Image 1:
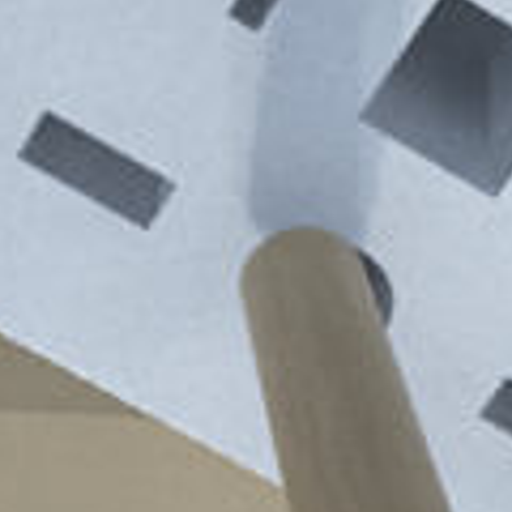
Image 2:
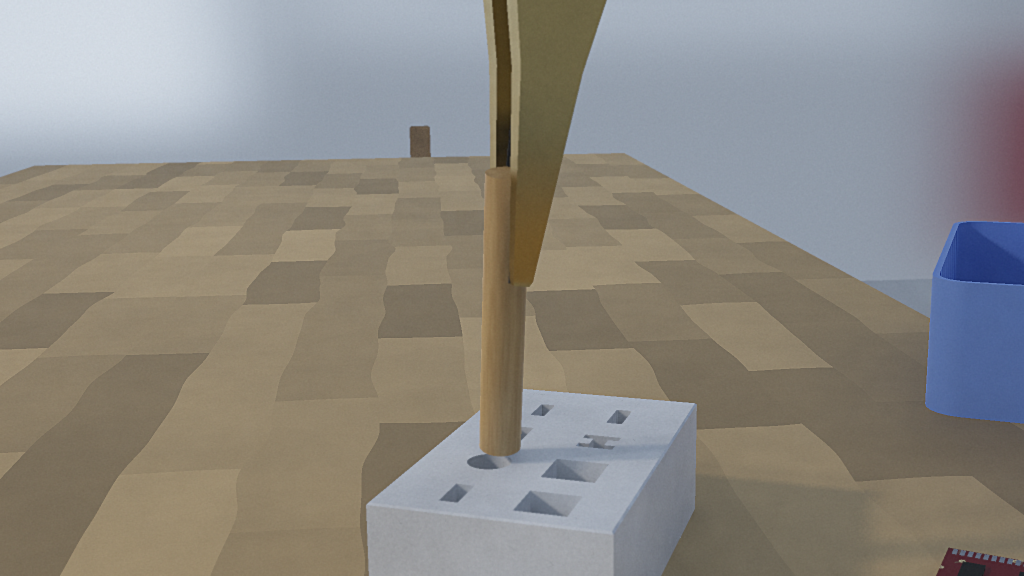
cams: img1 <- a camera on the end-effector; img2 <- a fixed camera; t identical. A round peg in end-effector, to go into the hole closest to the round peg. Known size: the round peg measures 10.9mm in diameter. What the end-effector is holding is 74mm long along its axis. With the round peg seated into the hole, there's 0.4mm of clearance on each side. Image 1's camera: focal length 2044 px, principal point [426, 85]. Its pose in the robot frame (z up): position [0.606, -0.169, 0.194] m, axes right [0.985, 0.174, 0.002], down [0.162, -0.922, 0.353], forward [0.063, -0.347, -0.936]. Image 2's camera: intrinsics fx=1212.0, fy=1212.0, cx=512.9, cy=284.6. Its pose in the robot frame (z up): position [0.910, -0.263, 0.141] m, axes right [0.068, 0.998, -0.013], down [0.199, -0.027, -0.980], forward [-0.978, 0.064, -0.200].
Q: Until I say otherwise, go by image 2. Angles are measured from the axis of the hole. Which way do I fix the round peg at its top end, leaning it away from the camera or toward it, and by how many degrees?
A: Away from the camera, 10°
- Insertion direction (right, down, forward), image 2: [0.01, 0.98, 0.20]
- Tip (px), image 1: [302, 284]
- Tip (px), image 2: [500, 446]
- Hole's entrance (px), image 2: [489, 461]
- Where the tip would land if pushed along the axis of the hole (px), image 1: [304, 267]
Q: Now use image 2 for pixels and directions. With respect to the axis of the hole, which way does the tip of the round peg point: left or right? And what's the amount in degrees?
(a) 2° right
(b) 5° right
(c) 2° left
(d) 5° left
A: c
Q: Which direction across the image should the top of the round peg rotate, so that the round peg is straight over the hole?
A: Left
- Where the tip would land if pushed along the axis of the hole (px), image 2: [500, 457]
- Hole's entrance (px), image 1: [327, 302]
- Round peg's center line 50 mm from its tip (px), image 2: [505, 267]
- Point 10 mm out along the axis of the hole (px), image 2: [488, 424]
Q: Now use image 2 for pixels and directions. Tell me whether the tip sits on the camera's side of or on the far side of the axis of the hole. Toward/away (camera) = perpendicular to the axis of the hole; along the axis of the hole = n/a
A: Far side
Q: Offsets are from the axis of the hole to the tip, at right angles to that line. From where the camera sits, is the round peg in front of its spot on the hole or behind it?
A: behind
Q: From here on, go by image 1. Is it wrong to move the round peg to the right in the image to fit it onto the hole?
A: No
